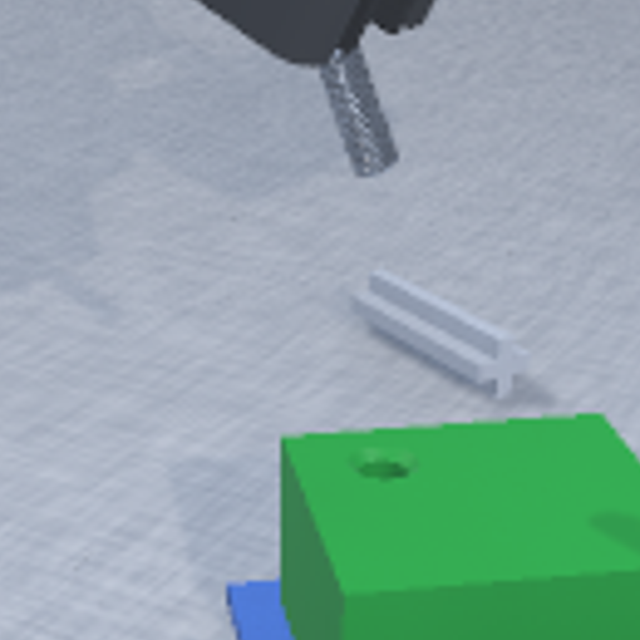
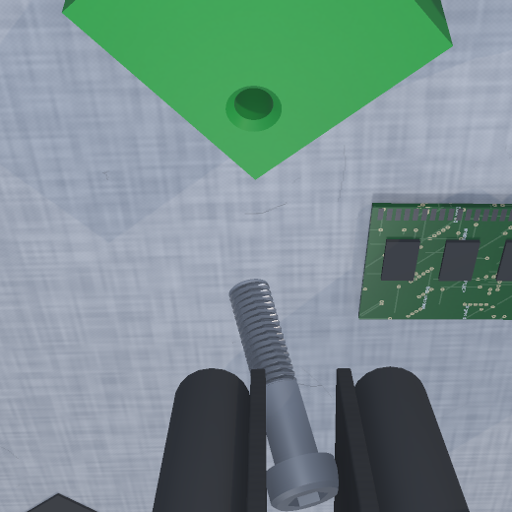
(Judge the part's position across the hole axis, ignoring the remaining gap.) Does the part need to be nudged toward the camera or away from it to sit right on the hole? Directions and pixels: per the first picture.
Toward it
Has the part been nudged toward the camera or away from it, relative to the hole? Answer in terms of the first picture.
Away from it
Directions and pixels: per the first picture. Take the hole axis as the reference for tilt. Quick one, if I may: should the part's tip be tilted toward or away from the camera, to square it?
Toward
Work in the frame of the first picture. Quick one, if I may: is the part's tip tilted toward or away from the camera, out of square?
Away
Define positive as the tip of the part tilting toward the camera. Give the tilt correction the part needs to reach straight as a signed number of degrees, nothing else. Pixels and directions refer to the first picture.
6
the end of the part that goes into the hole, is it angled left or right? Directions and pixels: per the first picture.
right
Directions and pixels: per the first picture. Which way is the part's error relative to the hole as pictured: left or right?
Left
